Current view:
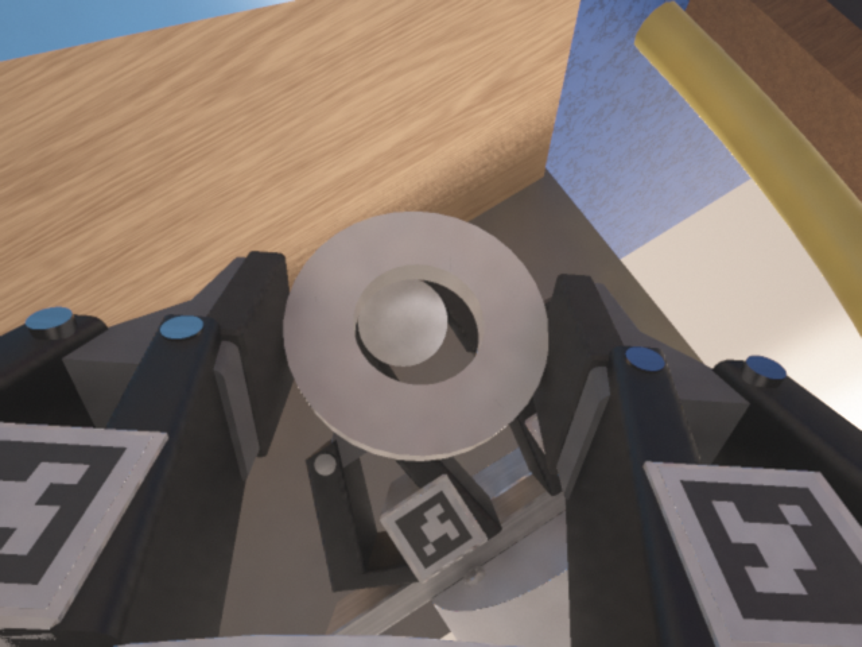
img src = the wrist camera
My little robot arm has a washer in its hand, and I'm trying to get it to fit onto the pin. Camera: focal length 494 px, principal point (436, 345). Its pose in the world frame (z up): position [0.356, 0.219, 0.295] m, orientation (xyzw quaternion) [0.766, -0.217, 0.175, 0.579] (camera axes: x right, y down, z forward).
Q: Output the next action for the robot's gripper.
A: Tilt the washer's tail end 4° to the left and 23° toward the bottom of the picture, pivoting on its leading end. Shift the washer 3 mm to the left and 3 mm toward the top of the picture. Then push it straight on.
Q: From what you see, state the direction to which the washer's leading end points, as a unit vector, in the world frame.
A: [-0.26, -0.97, 0.00]
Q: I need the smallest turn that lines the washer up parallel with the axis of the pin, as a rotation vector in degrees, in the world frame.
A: [17, -5, 15]
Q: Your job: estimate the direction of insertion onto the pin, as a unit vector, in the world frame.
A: [0.00, -0.95, -0.31]
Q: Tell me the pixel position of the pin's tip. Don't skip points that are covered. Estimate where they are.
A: (402, 321)
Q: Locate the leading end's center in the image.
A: (417, 334)
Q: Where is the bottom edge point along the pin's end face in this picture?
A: (403, 366)
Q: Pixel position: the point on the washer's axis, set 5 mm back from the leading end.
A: (419, 322)
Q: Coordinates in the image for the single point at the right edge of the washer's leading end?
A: (539, 337)
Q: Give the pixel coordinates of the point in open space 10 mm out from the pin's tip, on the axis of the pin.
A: (401, 320)
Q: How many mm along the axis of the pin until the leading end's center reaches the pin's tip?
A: Unclear when looking along the axis: probably 13 to 24 mm. A look from the side would settle it.
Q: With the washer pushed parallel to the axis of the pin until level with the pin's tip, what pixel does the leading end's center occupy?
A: (417, 334)
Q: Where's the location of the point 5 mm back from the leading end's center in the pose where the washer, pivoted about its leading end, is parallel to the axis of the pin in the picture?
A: (417, 334)
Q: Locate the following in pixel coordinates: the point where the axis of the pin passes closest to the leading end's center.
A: (399, 319)
